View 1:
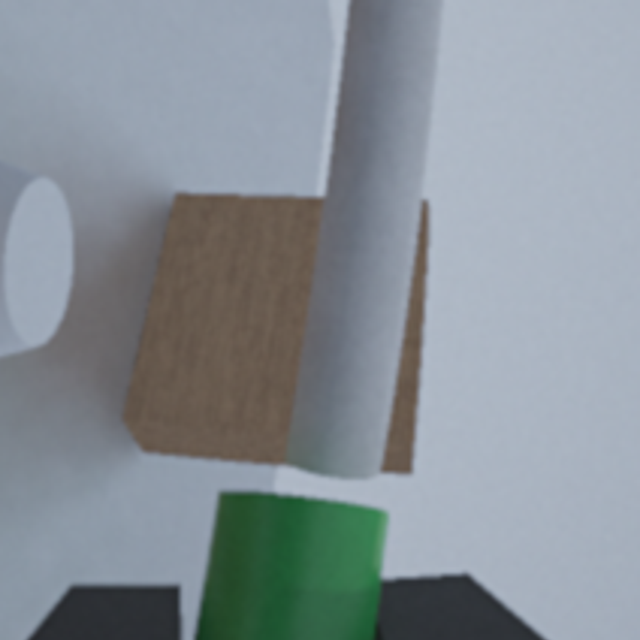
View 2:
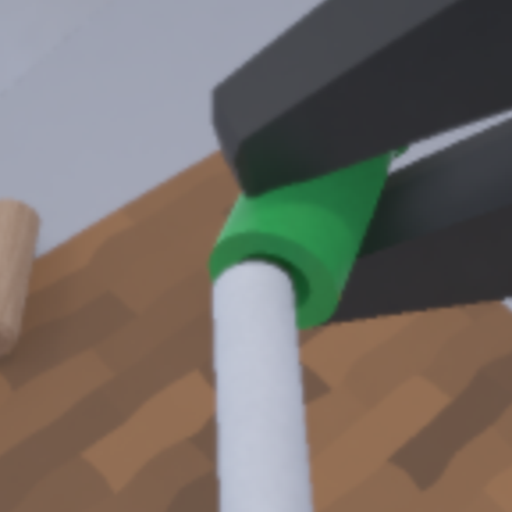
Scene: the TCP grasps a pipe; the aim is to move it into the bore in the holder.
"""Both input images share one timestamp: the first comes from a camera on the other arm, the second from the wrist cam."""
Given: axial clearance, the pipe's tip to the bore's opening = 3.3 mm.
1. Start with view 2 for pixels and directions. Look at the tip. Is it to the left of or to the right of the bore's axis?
Left
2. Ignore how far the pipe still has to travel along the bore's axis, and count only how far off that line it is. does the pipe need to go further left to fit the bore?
no
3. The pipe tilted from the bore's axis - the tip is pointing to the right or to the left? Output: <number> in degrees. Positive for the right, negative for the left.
-19.7
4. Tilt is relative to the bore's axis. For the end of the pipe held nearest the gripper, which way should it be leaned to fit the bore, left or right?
left
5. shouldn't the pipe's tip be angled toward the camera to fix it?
yes
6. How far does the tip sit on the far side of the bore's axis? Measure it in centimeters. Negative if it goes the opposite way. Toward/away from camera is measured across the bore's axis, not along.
-0.1
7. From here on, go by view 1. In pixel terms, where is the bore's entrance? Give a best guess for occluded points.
(303, 504)
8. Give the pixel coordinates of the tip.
(332, 466)
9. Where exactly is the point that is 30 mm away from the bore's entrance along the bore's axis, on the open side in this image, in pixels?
(347, 146)
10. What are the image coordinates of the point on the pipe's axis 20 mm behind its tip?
(371, 208)
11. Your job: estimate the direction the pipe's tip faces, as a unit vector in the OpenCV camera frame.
[-0.14, 0.99, -0.05]
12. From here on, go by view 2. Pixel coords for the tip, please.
(252, 291)
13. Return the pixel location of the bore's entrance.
(272, 282)
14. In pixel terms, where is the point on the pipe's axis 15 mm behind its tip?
(260, 416)
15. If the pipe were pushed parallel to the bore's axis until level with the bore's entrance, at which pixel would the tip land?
(263, 267)
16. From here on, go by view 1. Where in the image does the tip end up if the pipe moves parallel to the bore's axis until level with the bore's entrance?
(326, 508)
